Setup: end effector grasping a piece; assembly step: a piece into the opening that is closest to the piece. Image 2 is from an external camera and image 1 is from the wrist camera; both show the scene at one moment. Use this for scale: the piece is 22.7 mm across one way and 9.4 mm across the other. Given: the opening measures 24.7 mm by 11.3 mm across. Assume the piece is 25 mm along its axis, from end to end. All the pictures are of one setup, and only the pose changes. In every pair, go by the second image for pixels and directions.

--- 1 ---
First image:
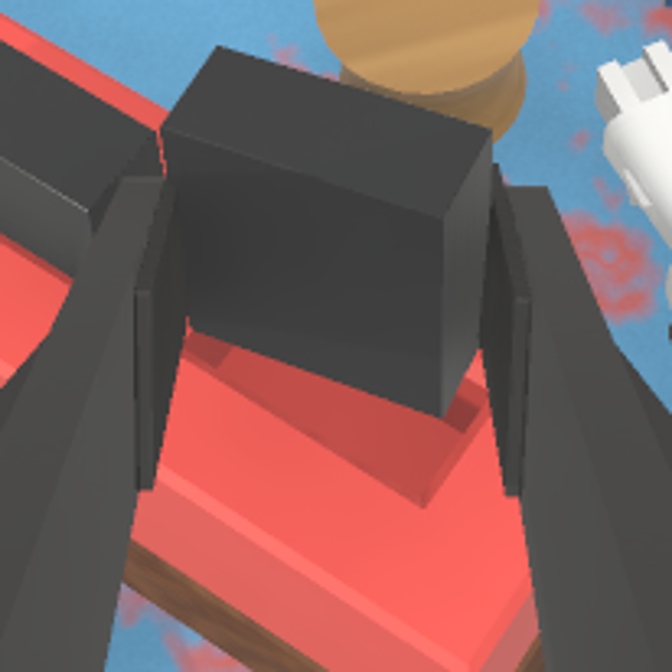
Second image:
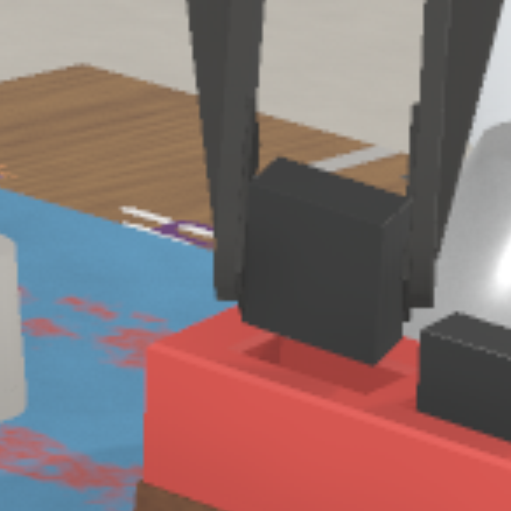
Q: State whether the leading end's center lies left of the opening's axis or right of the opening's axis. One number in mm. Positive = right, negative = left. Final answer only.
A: -0.3

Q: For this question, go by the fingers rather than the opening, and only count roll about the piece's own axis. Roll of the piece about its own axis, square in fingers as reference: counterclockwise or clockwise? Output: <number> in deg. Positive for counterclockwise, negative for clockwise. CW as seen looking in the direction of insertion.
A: -24.1

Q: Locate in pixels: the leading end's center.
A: [321, 330]

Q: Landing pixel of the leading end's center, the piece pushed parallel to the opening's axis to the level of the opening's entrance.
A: [320, 360]

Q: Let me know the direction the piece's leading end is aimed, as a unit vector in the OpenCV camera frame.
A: [-0.06, 0.87, 0.49]

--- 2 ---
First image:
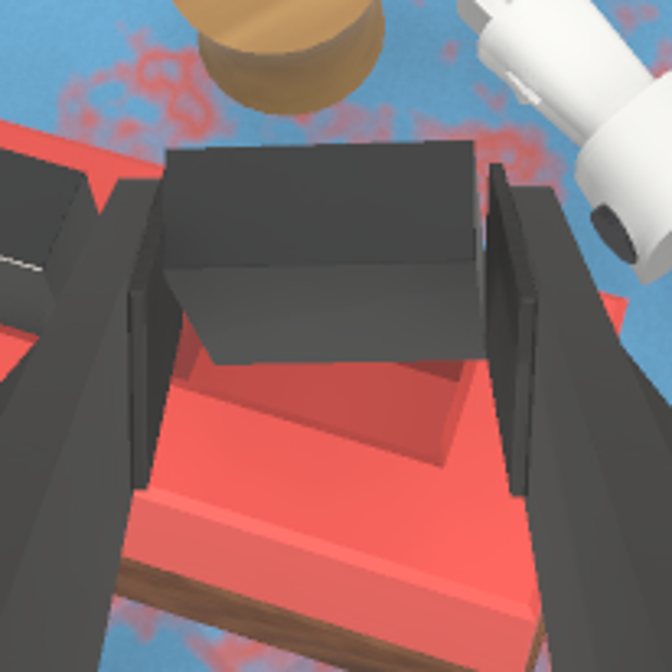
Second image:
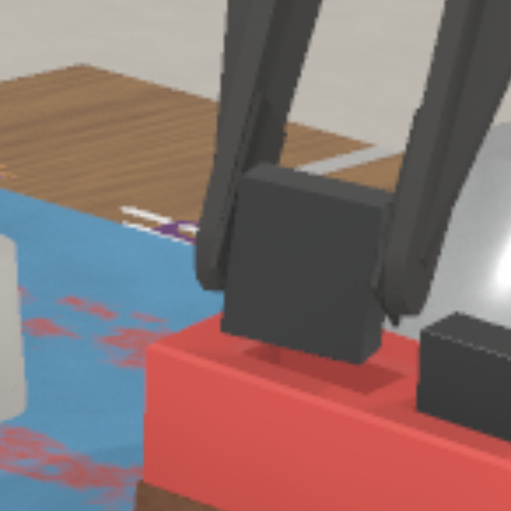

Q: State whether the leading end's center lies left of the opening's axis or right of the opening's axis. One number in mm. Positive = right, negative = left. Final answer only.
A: -3.6

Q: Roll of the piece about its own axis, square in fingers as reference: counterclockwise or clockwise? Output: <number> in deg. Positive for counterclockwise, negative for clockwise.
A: 0.5

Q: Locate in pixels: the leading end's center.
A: [299, 341]

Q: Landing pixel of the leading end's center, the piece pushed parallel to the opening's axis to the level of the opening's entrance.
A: [299, 361]

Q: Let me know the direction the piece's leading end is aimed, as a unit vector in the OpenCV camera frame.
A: [-0.13, 0.96, 0.26]

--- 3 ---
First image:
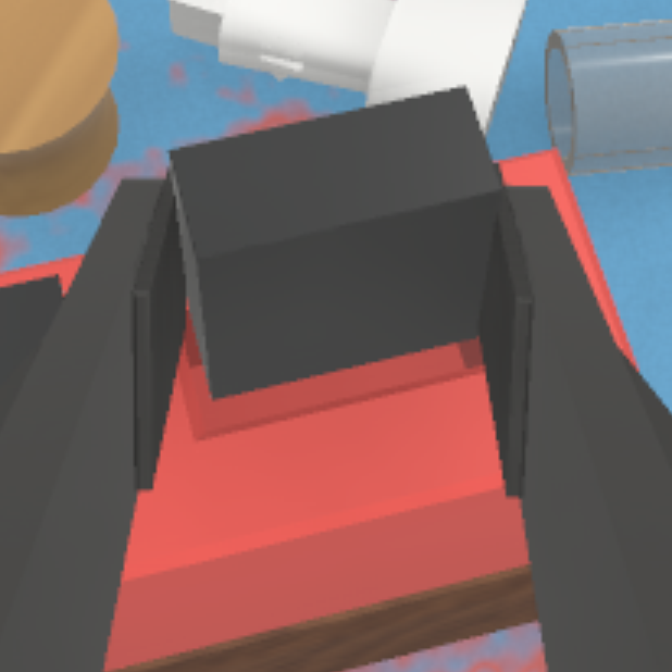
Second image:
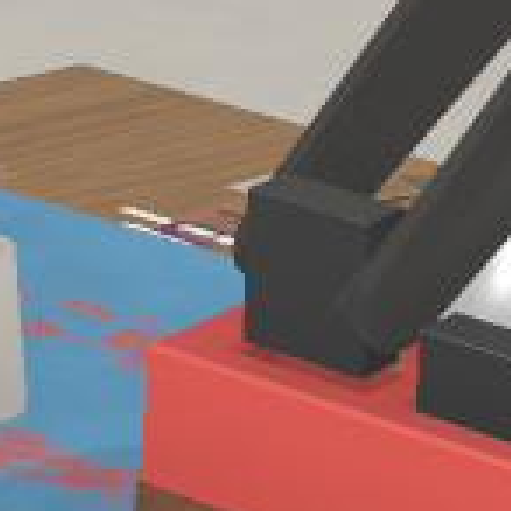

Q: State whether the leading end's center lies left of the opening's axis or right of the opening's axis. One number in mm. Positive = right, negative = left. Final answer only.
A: -0.3

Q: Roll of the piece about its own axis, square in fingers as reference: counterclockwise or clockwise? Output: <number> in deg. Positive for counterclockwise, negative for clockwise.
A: 15.6

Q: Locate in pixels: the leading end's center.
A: [321, 351]

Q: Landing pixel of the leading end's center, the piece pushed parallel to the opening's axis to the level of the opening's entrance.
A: [320, 359]

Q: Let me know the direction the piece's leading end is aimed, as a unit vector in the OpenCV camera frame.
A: [-0.04, 0.95, 0.32]

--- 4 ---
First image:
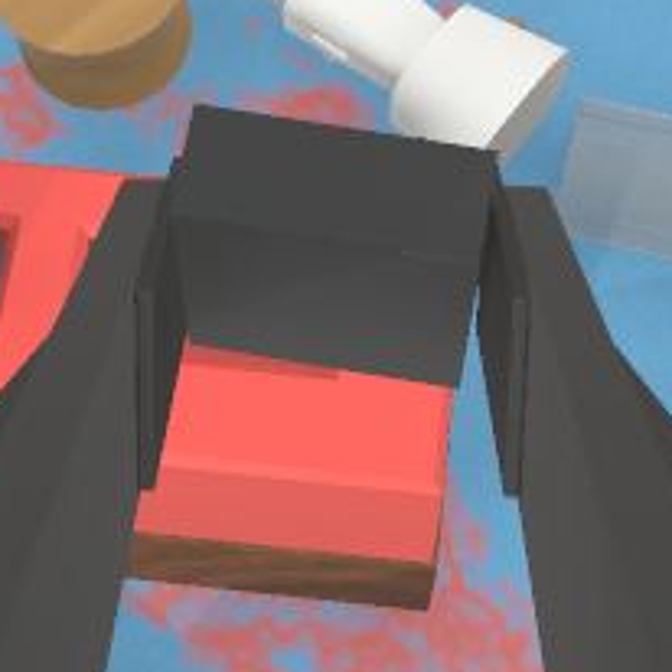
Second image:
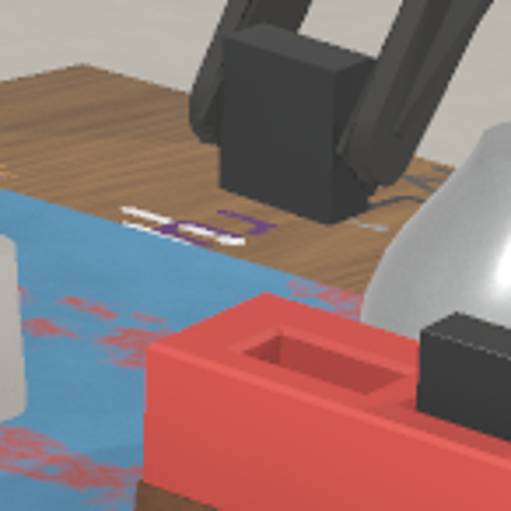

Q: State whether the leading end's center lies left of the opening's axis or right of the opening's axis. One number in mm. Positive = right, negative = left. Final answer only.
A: -5.4

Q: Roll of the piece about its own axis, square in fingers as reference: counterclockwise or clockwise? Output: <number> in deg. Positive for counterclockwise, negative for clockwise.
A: -9.0

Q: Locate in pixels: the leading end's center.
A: [293, 200]

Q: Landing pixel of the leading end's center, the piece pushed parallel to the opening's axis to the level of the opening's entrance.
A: [289, 320]

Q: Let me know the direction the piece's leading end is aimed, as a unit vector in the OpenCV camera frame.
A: [-0.04, 0.94, 0.33]
